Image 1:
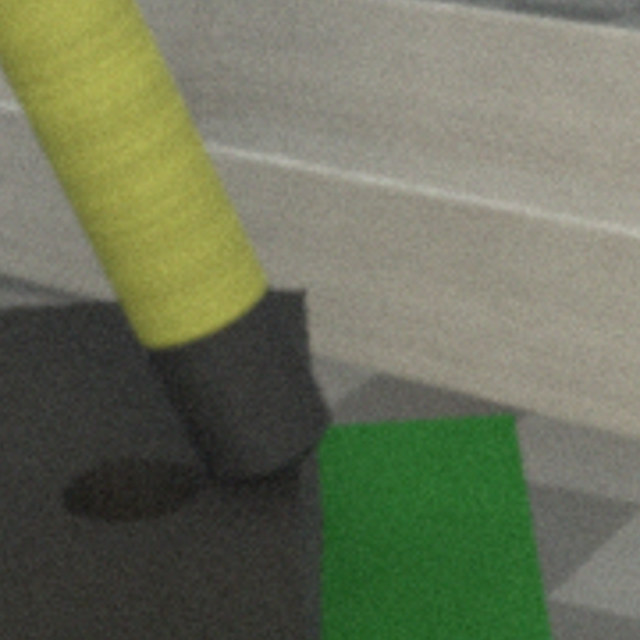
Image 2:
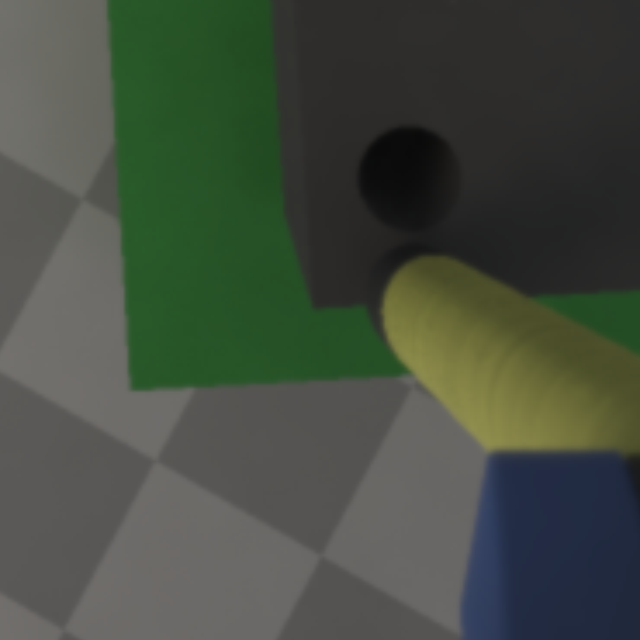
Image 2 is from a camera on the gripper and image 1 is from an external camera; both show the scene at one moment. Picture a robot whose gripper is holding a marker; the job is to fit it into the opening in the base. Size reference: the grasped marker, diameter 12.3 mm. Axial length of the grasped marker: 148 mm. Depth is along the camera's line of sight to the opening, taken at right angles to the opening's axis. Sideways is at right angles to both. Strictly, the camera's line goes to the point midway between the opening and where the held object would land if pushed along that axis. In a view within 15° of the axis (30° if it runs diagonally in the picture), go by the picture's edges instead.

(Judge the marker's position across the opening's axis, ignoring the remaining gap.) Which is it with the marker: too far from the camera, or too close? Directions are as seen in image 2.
Too far from the camera, 11.5 mm.
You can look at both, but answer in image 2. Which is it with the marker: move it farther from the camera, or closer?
Move it closer to the camera, 11.5 mm.
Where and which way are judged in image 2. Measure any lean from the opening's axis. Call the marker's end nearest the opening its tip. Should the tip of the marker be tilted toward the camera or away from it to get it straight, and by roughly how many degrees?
Toward the camera, 18.2°
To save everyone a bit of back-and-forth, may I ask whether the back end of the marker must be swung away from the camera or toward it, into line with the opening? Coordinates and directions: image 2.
Away
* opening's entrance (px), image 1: (132, 489)
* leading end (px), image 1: (272, 450)
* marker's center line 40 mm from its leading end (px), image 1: (73, 44)
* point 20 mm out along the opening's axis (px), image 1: (107, 280)
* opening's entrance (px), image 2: (409, 178)
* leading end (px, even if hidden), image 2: (416, 299)
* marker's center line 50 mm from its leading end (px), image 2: (515, 375)
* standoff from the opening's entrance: 3.4 mm
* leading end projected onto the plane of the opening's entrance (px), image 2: (409, 286)
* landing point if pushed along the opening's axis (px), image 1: (275, 485)
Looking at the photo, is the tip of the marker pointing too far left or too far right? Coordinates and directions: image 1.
It's pointing too far right.
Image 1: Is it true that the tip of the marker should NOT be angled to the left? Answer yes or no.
no
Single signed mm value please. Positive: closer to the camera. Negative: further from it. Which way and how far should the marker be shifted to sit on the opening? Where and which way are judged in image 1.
-2.1
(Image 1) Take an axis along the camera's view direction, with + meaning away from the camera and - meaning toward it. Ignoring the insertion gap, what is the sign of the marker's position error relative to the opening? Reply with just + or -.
-
